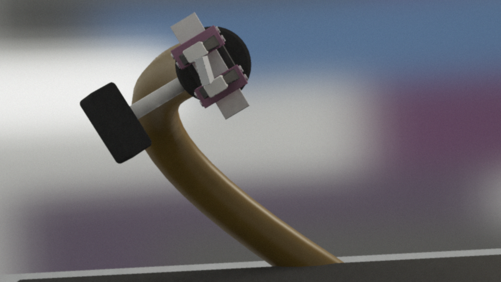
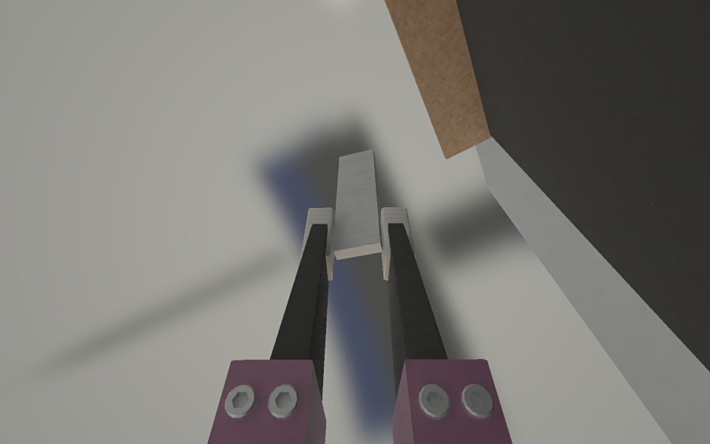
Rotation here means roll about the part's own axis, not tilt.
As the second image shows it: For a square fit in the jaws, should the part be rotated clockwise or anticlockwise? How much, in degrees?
clockwise, 15 degrees
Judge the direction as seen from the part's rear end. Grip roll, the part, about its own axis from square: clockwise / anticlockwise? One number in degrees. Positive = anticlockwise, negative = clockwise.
+15
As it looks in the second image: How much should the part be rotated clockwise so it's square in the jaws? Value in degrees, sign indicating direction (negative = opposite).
+15
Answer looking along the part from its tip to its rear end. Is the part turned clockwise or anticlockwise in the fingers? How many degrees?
clockwise, 15 degrees
